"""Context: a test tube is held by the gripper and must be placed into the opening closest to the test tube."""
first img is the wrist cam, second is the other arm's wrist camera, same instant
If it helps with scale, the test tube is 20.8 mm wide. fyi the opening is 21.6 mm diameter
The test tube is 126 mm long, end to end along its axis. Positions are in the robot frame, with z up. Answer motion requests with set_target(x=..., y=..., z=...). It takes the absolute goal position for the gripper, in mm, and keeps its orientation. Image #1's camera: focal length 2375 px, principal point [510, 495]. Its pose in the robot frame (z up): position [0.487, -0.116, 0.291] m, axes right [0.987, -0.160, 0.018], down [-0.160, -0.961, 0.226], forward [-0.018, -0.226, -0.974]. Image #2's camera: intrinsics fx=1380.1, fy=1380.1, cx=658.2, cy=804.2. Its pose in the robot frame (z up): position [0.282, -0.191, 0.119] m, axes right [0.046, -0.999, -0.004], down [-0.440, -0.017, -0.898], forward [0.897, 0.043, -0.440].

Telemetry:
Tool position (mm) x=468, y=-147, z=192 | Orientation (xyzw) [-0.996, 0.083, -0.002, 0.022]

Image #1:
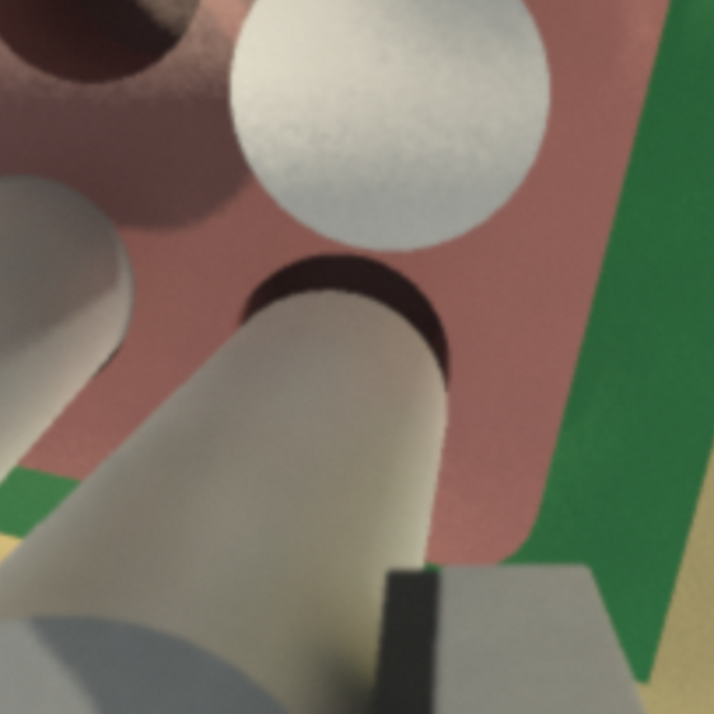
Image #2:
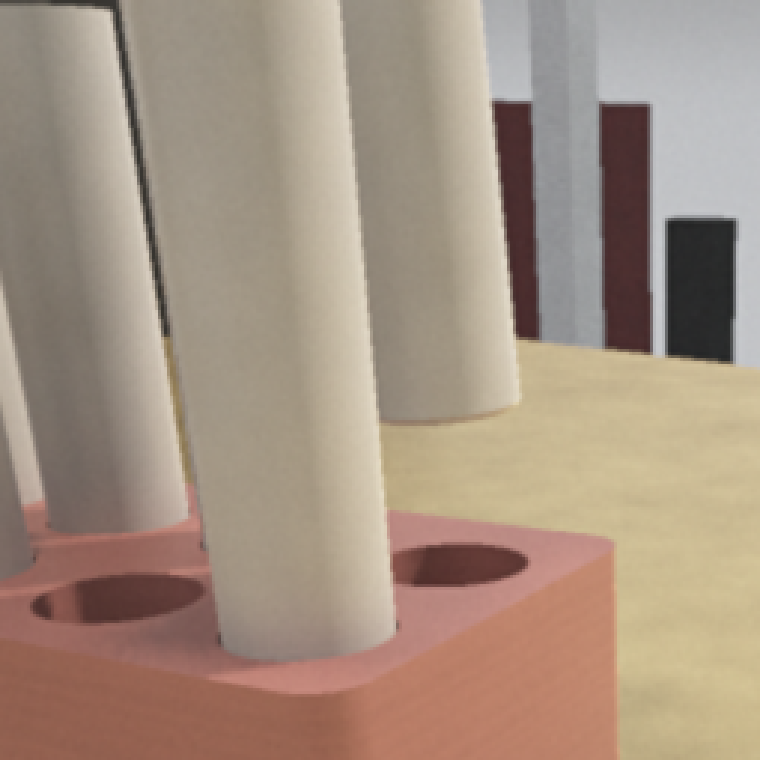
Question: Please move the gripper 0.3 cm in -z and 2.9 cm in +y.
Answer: set_target(x=468, y=-118, z=189)
